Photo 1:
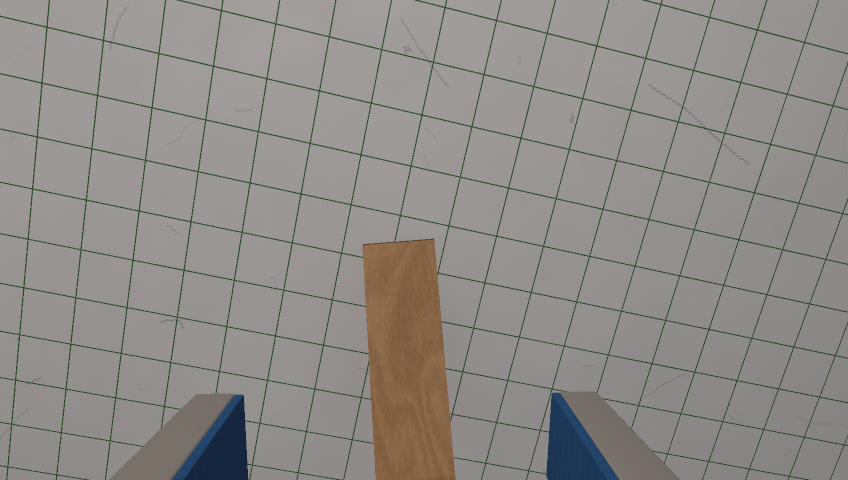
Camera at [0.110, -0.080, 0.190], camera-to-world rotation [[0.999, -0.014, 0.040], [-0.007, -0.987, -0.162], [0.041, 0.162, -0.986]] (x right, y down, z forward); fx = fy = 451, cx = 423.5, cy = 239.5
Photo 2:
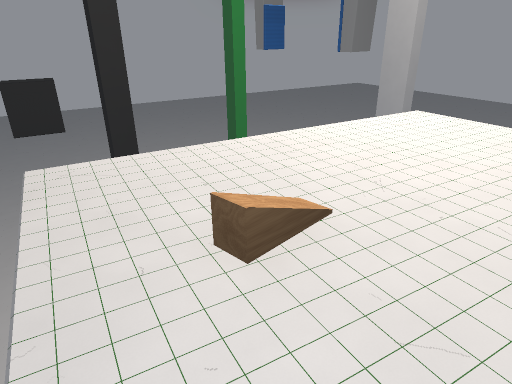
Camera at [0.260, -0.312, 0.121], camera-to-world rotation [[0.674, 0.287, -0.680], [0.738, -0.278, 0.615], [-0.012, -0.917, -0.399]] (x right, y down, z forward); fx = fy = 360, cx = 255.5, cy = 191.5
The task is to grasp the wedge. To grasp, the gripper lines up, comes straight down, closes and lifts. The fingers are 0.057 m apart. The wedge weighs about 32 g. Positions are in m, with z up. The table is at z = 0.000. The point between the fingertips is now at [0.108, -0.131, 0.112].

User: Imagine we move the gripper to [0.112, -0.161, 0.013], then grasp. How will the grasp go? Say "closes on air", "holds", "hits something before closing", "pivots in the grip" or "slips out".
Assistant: holds
